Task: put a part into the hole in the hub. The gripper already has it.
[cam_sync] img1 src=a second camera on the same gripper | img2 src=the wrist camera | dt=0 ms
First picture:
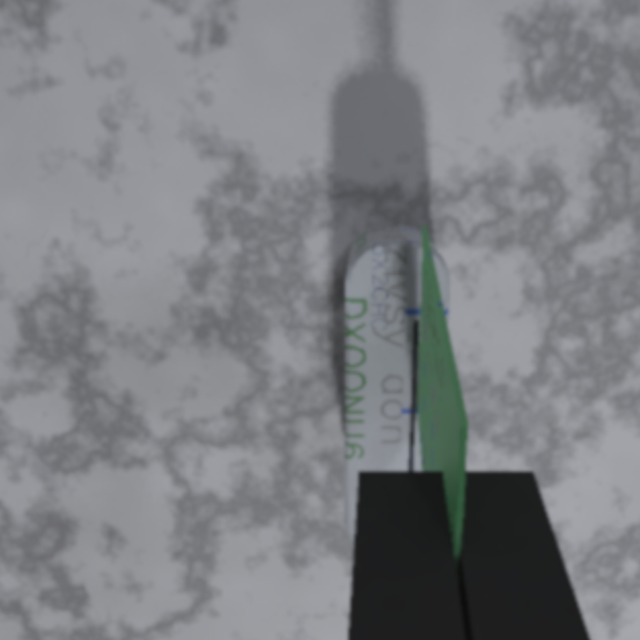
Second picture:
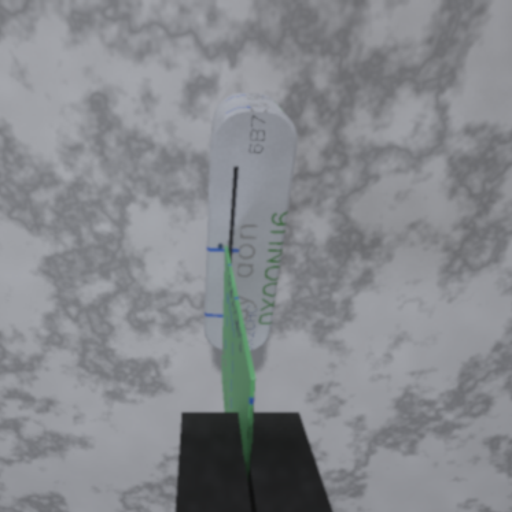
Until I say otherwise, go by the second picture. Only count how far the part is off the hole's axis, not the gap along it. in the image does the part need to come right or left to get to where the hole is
right
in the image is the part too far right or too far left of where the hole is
too far left
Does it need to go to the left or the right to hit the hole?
right
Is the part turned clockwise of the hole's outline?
No.
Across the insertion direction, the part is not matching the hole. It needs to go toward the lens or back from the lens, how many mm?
Toward the lens, 25.9 mm.
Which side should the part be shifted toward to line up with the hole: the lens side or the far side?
the lens side
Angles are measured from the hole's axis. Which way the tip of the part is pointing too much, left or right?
It points too much to the left.
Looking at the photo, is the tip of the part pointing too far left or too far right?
It's pointing too far left.
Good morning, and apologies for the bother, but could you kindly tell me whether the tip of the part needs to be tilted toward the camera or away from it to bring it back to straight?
Toward
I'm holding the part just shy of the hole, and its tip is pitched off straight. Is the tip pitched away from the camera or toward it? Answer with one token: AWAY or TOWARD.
AWAY
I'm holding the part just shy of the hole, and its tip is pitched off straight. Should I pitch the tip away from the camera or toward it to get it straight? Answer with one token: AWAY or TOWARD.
TOWARD
